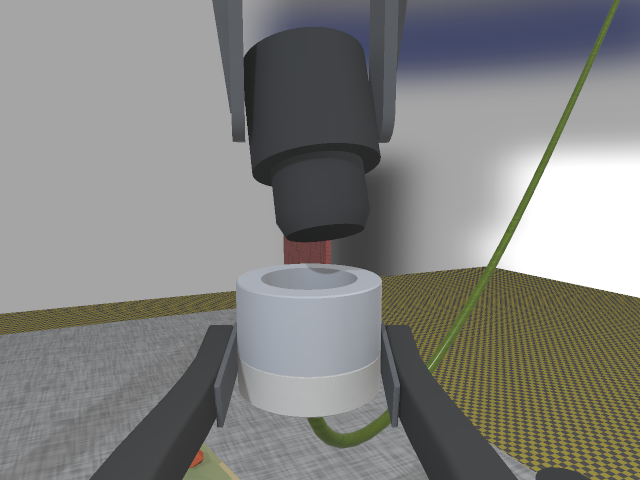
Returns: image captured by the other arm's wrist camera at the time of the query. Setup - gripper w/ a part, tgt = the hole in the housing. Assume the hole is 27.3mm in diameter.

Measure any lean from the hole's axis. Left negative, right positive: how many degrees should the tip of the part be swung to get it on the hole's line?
-7.1°

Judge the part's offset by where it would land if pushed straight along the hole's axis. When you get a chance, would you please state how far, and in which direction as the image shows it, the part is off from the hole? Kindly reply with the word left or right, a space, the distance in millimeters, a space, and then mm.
right 4.6 mm

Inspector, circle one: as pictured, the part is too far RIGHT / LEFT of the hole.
Right

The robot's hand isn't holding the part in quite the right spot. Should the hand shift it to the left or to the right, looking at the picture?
It should shift it to the left.

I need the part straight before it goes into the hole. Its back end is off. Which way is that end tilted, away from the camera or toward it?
Away from the camera.

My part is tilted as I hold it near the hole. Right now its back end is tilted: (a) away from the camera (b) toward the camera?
a

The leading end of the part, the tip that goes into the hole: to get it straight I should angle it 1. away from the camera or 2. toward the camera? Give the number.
1
